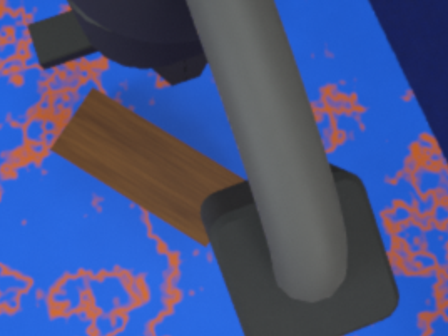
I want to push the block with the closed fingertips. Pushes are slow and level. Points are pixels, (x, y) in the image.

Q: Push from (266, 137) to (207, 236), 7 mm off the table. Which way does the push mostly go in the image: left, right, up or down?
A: down

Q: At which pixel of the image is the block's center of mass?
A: (149, 168)

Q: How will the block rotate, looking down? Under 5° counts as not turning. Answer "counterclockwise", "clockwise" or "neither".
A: clockwise
